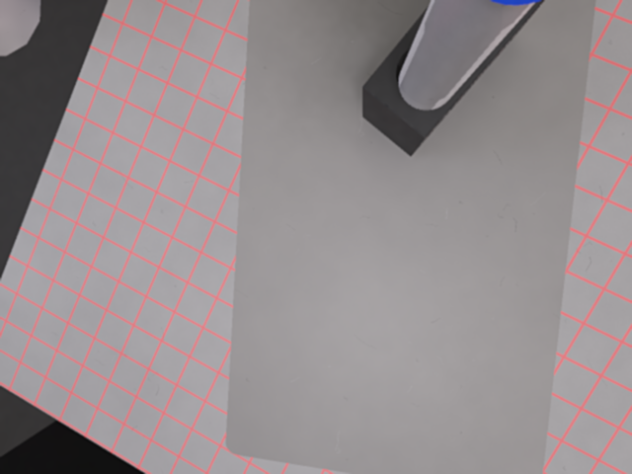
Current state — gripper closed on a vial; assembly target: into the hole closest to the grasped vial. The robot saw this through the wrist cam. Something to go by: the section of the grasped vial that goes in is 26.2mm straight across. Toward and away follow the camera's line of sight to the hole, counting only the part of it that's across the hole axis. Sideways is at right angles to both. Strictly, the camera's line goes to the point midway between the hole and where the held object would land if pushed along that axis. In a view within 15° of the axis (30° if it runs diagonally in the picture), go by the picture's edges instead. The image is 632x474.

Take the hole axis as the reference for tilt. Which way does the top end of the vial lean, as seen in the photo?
Right
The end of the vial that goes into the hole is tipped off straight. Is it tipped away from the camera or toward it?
toward
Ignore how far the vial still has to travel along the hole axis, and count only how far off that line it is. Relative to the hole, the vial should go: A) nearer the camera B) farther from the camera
B
